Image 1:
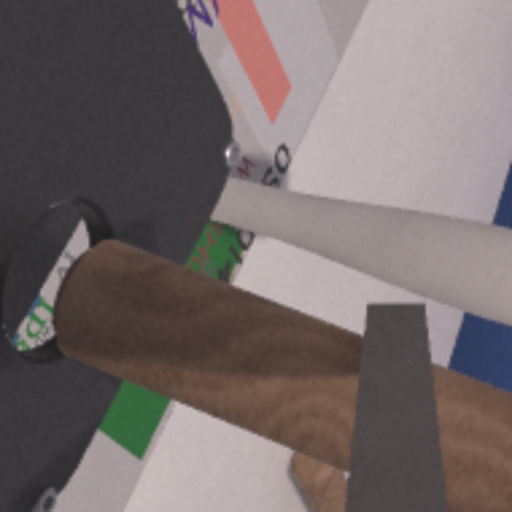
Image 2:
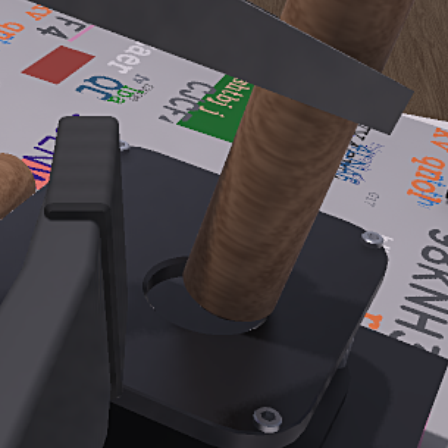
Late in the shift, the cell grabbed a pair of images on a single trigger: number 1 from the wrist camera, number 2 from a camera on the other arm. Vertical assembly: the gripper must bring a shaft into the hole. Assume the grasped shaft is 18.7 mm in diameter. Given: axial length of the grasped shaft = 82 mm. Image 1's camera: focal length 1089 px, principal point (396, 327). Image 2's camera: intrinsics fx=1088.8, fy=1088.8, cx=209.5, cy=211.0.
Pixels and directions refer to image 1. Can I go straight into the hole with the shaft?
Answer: No. Swing the shaft's back end 4 degrees toward the top of the picture and 7 degrees nearer to the camera, pivoting on its tip. Shift the shaft 3.6 mm nearer to the camera. Then push it straight in.

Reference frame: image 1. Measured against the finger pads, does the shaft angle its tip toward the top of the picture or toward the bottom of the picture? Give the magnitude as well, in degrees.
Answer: 12 degrees up
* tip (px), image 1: (81, 293)
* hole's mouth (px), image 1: (63, 281)
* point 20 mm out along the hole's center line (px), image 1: (179, 318)
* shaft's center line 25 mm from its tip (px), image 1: (231, 353)
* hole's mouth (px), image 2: (207, 293)
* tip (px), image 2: (226, 294)
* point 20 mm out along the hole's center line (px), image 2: (226, 205)
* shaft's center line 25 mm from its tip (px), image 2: (269, 191)
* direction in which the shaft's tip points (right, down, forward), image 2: [-0.30, 0.77, 0.56]
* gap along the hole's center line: 1.2 mm
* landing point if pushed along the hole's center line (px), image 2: (225, 299)
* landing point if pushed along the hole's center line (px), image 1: (74, 291)
